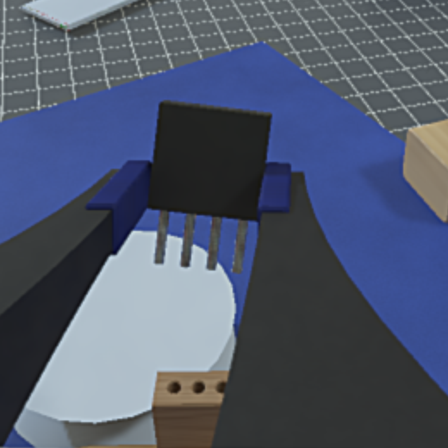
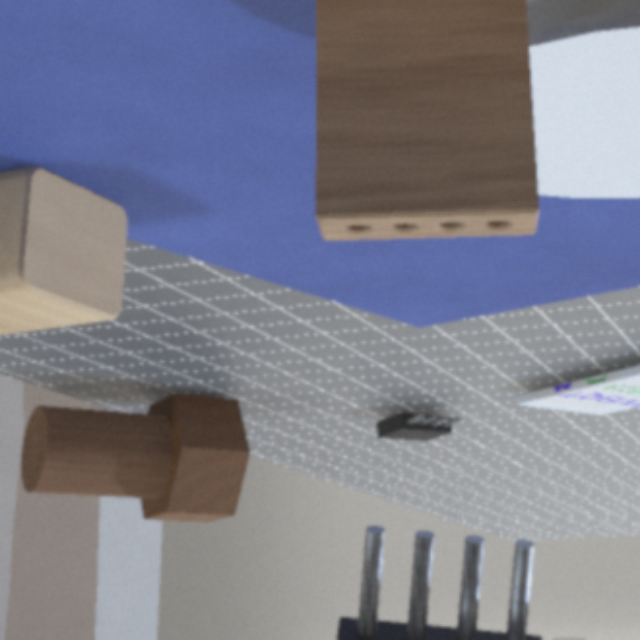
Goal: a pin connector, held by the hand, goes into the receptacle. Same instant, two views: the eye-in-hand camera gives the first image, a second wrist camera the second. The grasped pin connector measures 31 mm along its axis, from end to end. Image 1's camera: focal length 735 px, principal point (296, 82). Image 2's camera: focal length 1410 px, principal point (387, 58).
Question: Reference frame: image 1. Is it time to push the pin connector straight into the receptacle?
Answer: No. Swing the pin connector's back end 11 degrees left and 27 degrees closer to the camera, pivoting on its leading end. Shift the pin connector 0.8 mm right and 3.3 mm closer to the camera. Then guide it straight in.
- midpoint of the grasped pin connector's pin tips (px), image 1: (198, 267)
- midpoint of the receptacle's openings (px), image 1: (210, 386)
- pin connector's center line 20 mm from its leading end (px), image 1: (210, 165)
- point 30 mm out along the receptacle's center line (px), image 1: (203, 286)
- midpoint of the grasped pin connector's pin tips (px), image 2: (450, 536)
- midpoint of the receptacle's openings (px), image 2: (428, 227)
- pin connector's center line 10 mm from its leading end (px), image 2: (441, 630)
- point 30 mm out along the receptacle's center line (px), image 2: (436, 514)
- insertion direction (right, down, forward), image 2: [-0.02, -0.91, 0.41]
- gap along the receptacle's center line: 31.8 mm
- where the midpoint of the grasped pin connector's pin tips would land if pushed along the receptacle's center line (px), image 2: (440, 235)
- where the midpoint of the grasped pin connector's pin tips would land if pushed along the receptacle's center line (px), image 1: (205, 374)
